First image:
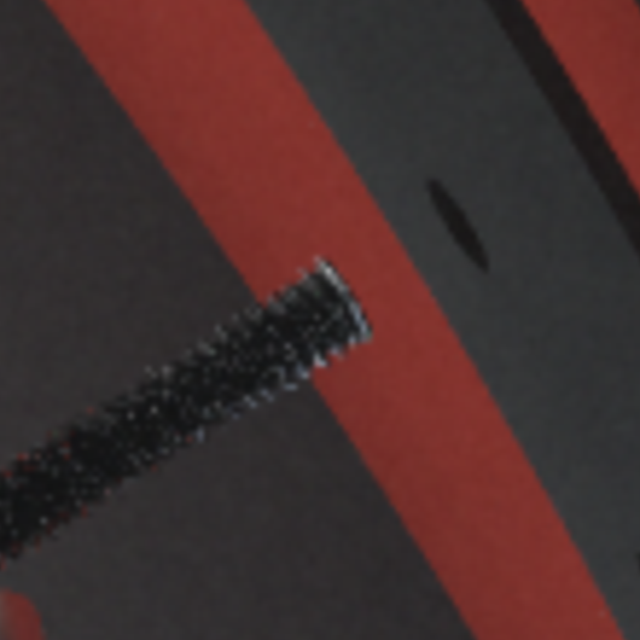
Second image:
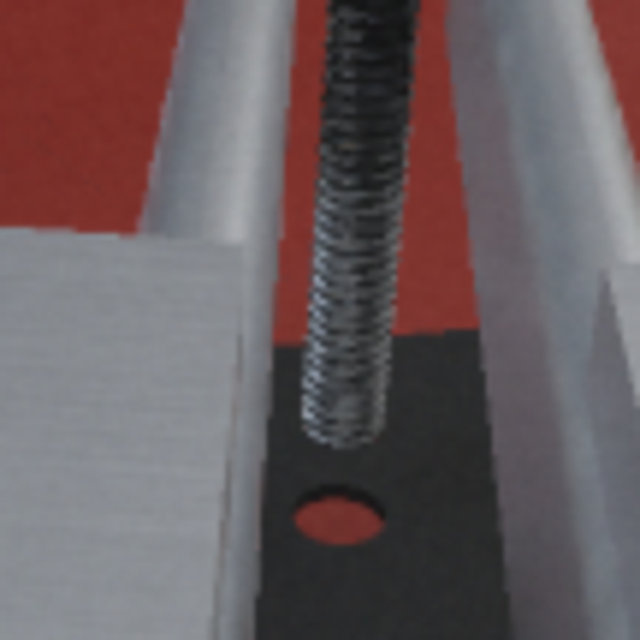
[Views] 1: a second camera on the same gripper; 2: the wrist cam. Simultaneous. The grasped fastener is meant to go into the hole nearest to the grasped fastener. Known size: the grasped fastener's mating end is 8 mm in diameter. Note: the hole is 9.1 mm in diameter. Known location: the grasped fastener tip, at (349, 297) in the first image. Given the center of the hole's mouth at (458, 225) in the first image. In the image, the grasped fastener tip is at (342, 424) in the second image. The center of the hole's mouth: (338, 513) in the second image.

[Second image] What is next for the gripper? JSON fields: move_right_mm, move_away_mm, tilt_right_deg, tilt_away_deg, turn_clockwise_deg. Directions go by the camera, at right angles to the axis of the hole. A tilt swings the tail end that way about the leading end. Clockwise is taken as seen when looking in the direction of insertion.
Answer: {"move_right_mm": 0.3, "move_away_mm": 0.0, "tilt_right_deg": 0, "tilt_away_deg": 0, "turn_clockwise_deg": 0}
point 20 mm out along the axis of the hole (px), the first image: (253, 353)
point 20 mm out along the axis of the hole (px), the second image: (352, 345)
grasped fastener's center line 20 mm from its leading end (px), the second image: (356, 243)
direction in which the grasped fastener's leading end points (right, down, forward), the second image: [-0.06, 0.92, 0.40]
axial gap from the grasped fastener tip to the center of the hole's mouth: 1.1 cm
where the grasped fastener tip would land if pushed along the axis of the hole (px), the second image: (335, 513)
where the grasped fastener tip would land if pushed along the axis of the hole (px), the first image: (459, 228)
